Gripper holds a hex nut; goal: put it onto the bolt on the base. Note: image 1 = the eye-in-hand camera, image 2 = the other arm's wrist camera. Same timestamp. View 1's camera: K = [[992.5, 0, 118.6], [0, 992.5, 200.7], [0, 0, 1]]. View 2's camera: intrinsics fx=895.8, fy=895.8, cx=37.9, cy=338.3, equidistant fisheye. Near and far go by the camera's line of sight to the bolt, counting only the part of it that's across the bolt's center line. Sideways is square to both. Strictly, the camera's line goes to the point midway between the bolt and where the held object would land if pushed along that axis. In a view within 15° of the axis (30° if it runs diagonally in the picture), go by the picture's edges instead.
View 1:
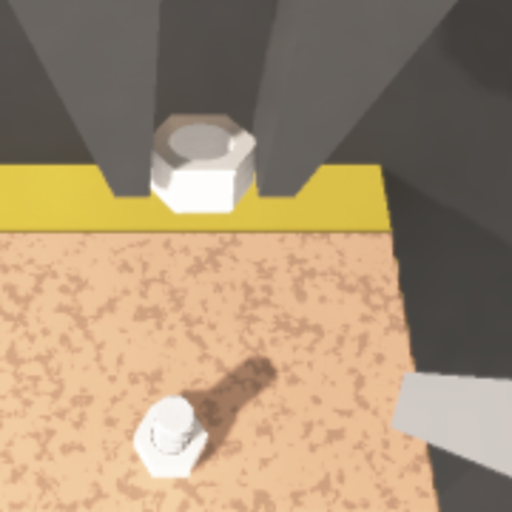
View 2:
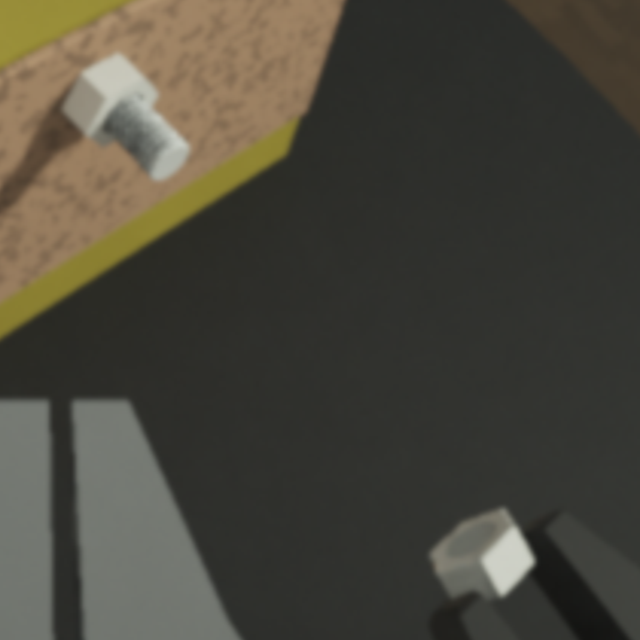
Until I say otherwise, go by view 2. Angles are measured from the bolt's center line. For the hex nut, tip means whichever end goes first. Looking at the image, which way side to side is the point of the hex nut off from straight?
Right
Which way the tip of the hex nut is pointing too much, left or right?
It points too much to the right.
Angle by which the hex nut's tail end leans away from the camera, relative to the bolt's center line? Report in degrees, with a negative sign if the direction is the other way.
17
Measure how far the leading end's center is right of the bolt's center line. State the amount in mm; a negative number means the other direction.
-3
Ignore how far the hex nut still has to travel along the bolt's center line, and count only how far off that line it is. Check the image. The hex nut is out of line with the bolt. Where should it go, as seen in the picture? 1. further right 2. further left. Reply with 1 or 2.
1
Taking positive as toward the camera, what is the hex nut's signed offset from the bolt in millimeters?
-5 mm
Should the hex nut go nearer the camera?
Yes
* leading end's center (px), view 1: [199, 183]
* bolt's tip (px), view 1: [173, 413]
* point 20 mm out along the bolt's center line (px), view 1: [179, 373]
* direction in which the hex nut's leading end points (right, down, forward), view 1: [0.01, 0.79, 0.62]
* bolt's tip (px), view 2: [170, 163]
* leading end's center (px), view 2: [470, 539]
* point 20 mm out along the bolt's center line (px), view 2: [255, 255]
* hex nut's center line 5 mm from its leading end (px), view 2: [485, 566]
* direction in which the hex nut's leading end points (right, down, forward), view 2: [-0.56, -0.83, 0.03]
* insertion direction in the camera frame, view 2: [-0.58, -0.74, 0.35]
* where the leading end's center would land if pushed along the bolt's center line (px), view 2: [165, 184]
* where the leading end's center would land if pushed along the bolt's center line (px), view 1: [174, 386]
